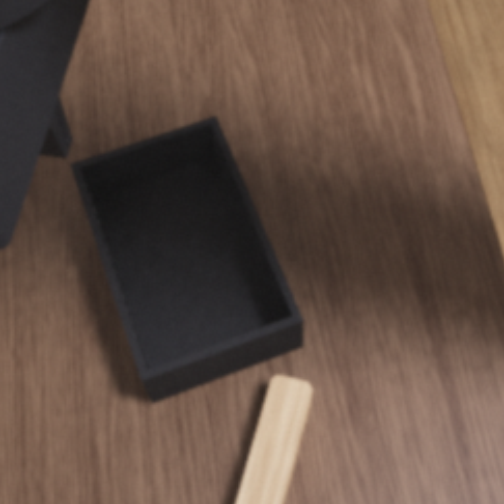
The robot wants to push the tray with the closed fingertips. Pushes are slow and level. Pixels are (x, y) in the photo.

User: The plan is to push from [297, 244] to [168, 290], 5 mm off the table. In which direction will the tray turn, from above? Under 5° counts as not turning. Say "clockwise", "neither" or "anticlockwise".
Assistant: clockwise
